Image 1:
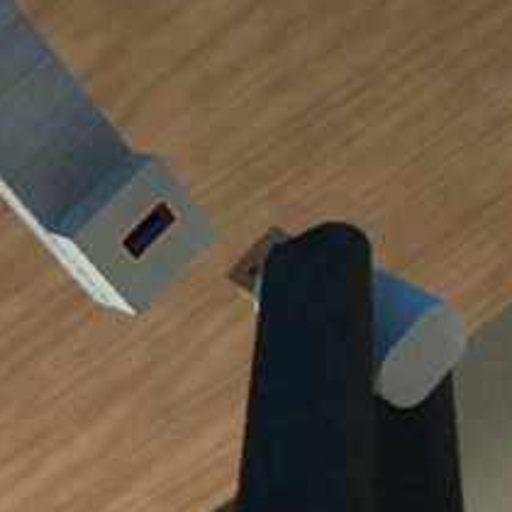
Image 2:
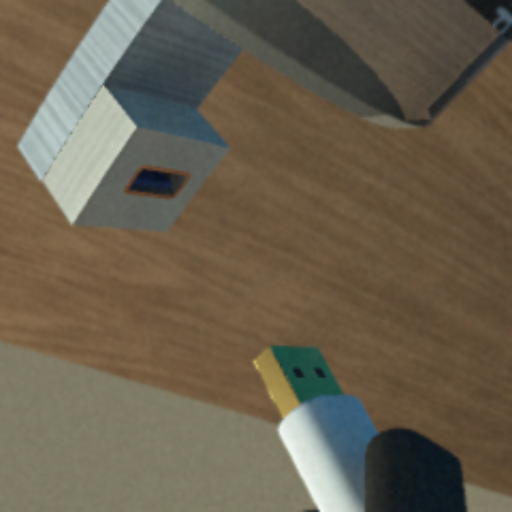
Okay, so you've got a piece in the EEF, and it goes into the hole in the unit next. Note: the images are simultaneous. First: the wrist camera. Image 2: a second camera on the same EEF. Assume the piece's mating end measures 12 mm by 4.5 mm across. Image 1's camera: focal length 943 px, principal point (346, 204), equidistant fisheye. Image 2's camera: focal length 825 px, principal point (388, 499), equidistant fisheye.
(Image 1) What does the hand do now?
Tilt the piece's back end 10° toward the top of the picture, pivoting on its tip. Twist it 4° clockwise, as seen from its back end. Move the piece 1 mm toward the top of the picture and 1 mm away from the viewer. Then slide it straight in.

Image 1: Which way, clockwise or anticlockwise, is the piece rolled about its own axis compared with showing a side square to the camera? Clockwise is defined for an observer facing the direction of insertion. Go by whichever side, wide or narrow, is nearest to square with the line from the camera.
Clockwise
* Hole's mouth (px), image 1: (148, 230)
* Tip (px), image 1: (255, 258)
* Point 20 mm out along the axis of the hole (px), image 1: (193, 239)
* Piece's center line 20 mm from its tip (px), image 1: (318, 294)
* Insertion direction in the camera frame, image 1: [-0.60, -0.07, 0.80]
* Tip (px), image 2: (286, 353)
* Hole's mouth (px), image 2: (158, 182)
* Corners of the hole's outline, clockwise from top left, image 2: (142, 168), (188, 176), (173, 196), (127, 189)
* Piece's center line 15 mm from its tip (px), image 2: (326, 428)
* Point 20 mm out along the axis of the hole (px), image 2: (213, 253)
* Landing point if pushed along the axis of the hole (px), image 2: (154, 182)
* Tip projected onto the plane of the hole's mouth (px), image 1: (145, 233)
